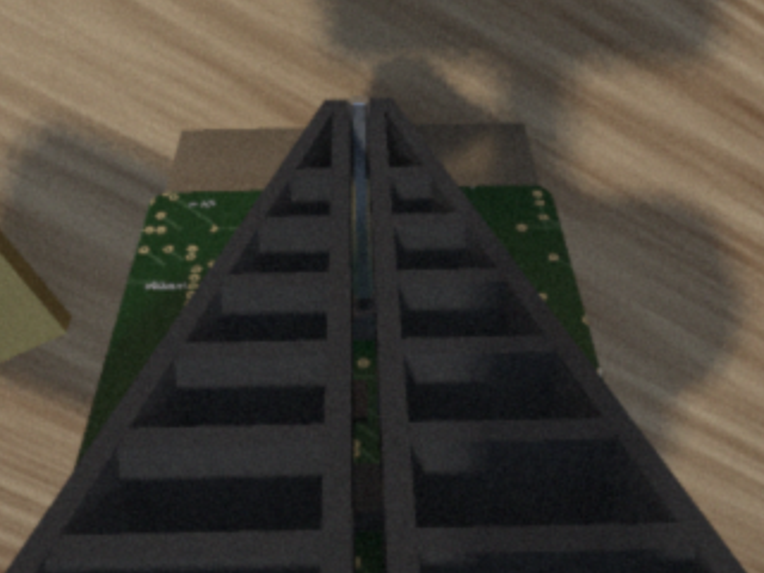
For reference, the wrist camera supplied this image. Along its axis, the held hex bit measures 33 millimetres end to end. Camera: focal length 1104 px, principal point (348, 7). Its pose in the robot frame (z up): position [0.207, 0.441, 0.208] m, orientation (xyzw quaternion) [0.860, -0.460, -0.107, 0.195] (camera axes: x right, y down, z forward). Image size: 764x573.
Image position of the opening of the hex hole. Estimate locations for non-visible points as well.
(363, 303)
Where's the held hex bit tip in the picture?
(363, 293)
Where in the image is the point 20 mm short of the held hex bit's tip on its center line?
(360, 180)
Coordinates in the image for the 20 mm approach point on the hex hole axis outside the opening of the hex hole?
(360, 196)
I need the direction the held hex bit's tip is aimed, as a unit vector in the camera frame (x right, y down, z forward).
[0.02, 0.92, 0.40]
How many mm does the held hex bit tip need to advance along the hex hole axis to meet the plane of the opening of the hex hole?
3.6 mm
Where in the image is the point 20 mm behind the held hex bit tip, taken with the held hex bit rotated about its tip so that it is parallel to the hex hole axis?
(359, 182)
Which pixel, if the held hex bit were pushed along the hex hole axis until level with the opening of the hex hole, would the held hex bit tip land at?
(363, 312)
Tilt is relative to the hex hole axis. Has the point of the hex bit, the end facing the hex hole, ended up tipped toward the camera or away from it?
Toward the camera
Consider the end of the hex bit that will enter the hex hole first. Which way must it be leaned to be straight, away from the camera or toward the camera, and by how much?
Away from the camera, 2.1°
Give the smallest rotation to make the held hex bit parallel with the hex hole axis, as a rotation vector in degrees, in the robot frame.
[1, -2, 0]
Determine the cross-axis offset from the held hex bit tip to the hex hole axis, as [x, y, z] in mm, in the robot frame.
[0.0, 0.0, -1.9]
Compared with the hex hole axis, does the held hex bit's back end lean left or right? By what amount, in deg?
0.3 degrees right
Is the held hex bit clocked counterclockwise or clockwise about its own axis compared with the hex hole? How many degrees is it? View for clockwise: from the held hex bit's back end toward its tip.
Unclear from this view: somewhere between 6.0 degrees clockwise and 36.0 degrees counterclockwise. I'd look again from closer, or from another side.
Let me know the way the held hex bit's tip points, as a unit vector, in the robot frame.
[-0.82, -0.57, 0.04]
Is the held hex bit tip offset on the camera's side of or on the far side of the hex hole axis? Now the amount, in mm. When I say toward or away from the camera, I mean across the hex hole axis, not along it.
1.9 mm to the camera's side
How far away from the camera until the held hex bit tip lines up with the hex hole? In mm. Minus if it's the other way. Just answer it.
1.9
